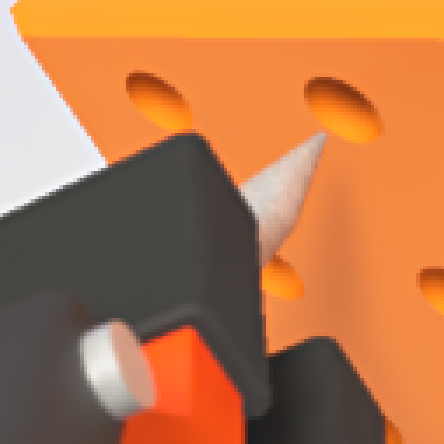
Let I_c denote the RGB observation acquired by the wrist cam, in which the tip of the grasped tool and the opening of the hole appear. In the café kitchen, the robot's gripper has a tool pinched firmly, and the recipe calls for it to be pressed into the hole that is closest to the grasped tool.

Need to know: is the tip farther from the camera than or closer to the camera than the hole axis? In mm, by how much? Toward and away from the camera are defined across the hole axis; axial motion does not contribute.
0.0 mm

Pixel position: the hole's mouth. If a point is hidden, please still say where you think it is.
(343, 110)

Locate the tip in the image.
(323, 135)

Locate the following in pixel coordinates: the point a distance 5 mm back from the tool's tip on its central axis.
(286, 182)

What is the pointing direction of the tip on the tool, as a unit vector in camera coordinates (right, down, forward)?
[0.60, -0.72, 0.34]

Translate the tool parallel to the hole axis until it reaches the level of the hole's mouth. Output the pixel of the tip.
(343, 110)

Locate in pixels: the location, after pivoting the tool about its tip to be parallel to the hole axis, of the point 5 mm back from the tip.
(286, 182)

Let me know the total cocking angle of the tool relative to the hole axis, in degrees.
0°
